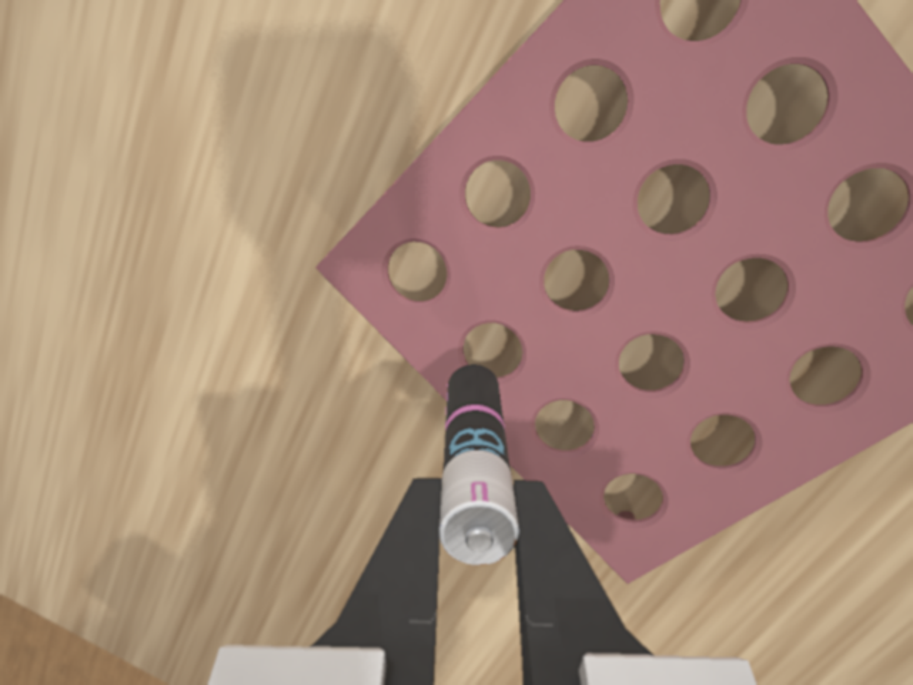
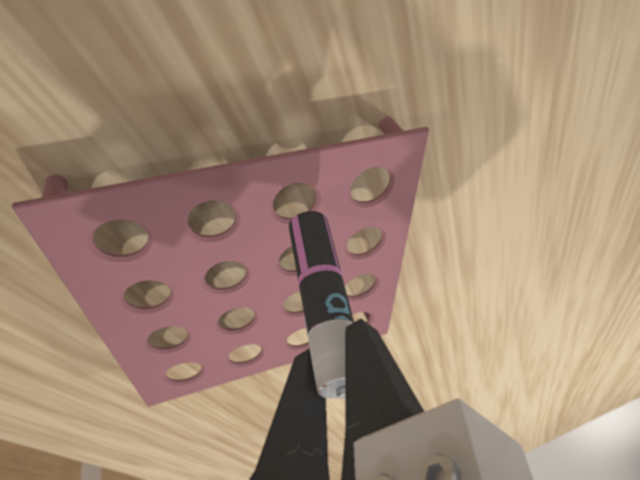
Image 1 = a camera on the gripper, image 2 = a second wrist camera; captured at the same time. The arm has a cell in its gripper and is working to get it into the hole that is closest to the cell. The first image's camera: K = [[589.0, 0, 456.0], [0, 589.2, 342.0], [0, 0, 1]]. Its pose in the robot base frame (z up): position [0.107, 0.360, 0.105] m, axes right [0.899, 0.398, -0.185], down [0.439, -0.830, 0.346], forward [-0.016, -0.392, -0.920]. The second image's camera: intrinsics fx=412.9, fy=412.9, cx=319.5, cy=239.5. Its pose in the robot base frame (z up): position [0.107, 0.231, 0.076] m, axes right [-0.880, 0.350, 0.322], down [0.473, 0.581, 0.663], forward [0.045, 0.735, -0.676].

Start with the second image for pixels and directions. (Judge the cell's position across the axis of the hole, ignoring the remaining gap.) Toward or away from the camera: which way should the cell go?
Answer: Away from the camera

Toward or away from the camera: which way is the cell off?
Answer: Toward the camera

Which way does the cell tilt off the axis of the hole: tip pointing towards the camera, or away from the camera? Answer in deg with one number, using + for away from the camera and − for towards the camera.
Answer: -3.5

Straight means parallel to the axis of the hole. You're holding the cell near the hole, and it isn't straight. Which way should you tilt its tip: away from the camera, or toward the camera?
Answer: away

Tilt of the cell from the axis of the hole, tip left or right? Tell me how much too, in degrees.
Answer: right, 9.7 degrees

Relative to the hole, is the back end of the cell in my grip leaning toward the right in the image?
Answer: No
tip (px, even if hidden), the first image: (473, 387)
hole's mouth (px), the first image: (491, 353)
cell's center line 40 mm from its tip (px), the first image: (478, 516)
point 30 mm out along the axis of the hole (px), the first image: (469, 416)
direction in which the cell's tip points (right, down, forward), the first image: [0.01, -0.38, 0.93]
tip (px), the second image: (307, 223)
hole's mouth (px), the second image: (296, 203)
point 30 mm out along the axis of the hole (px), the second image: (331, 279)
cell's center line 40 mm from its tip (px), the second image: (340, 369)
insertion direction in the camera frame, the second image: [-0.32, -0.66, 0.68]
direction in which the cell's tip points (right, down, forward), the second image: [-0.18, -0.76, 0.62]
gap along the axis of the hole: 12.7 mm
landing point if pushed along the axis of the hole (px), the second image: (294, 195)
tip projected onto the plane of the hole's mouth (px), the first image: (482, 363)
